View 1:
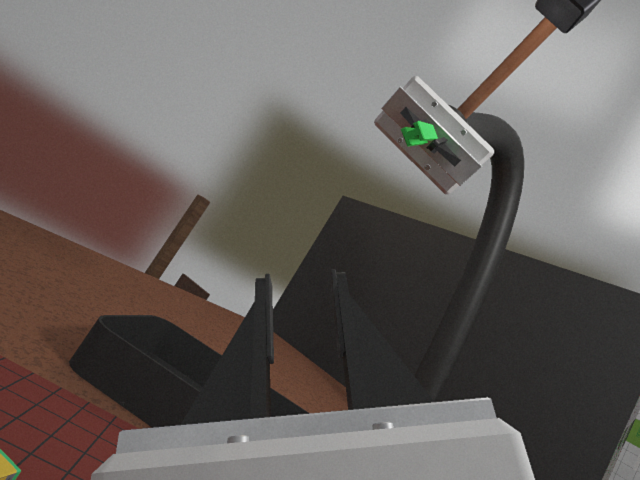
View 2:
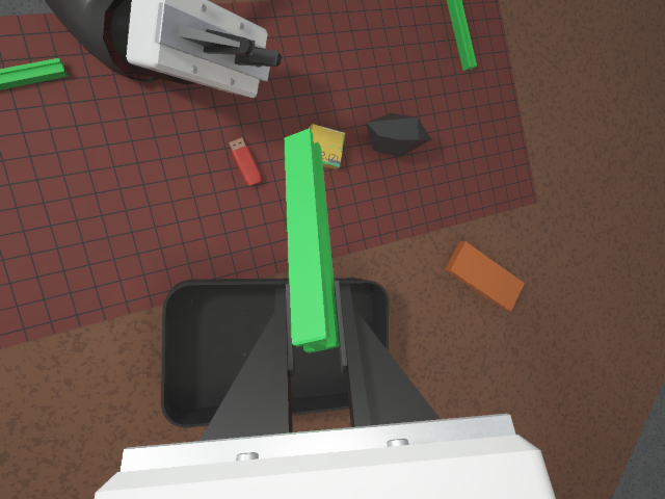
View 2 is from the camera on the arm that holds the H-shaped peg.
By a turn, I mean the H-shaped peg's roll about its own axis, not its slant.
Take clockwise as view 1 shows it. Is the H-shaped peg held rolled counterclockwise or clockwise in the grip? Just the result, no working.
clockwise
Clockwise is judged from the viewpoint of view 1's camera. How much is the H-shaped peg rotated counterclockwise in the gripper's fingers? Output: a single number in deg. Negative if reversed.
-23
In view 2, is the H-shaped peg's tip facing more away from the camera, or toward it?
away
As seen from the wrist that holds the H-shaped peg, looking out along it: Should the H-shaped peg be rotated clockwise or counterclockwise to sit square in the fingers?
clockwise
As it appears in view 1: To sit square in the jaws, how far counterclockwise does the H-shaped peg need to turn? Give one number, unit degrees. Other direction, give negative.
23
